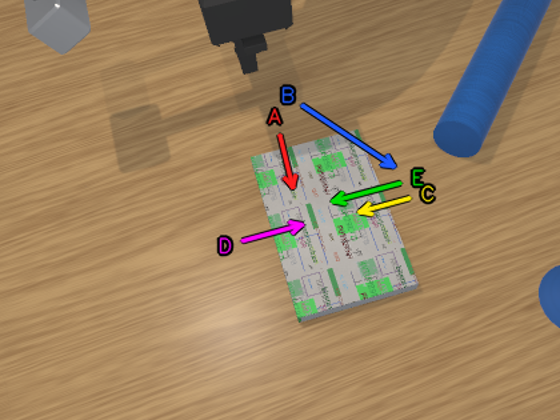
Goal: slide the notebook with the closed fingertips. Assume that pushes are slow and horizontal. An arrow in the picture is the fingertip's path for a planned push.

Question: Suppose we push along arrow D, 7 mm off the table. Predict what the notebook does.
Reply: It slides along with almost no turn.

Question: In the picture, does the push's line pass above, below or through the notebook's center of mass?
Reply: Through it

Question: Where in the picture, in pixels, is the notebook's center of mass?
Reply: [329, 220]

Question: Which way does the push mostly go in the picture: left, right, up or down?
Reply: right

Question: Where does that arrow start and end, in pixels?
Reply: From [242, 240] to [301, 224]
